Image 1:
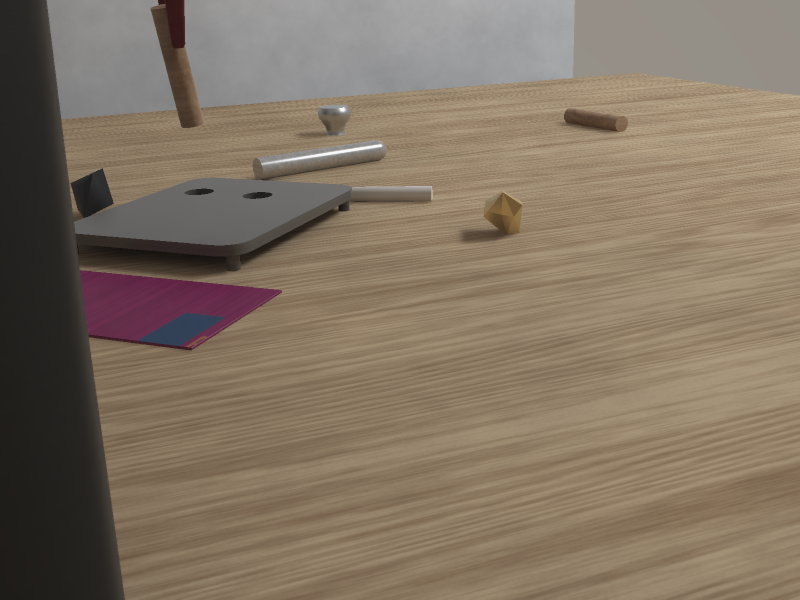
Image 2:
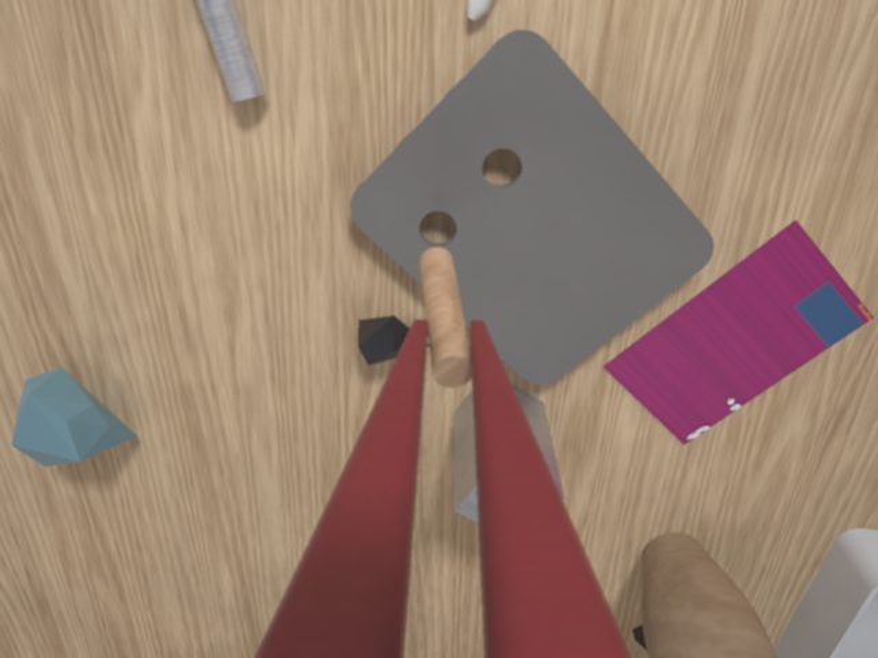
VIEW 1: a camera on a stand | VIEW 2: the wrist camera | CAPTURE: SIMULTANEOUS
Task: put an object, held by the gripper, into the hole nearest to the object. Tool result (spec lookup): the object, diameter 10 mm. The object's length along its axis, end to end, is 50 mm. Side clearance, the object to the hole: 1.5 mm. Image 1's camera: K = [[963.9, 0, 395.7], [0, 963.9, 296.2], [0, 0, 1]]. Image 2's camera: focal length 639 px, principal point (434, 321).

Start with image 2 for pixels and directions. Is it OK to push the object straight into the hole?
No. Tilt the object's rear end 7° left and 9° closer to the camera, pivoting on its tip. Then guide it straight in.
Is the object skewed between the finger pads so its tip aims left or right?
left
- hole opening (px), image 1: (199, 191)
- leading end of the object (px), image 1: (192, 124)
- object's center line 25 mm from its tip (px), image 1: (178, 67)
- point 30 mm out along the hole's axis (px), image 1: (192, 124)
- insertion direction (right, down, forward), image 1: [0.03, 0.95, 0.32]
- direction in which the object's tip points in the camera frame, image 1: [0.15, 0.87, 0.46]
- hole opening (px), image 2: (437, 229)
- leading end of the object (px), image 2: (436, 261)
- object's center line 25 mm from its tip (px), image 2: (443, 310)
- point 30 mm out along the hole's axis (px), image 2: (435, 262)
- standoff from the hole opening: 30.0 mm
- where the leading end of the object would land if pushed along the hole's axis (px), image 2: (438, 229)
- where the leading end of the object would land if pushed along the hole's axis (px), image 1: (199, 191)
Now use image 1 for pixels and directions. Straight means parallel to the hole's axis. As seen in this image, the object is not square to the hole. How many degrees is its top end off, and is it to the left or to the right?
8 degrees, to the left
